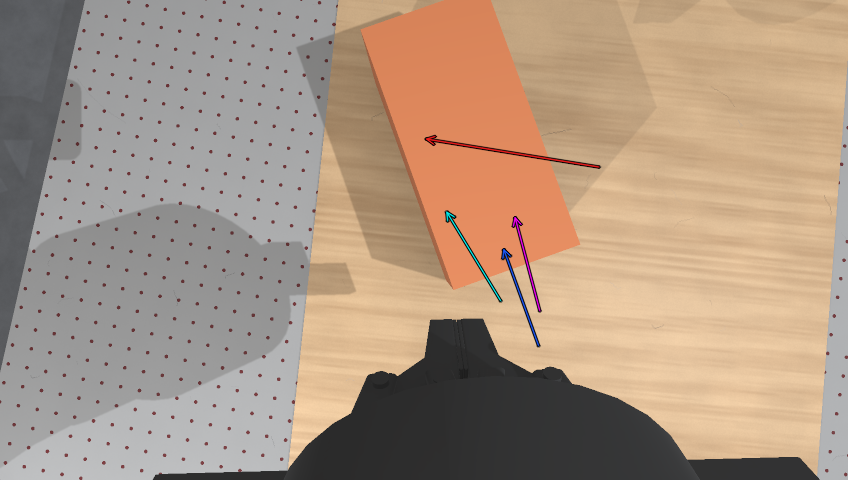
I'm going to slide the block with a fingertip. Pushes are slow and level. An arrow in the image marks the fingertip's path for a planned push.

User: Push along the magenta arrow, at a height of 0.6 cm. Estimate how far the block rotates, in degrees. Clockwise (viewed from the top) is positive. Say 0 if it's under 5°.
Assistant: -6
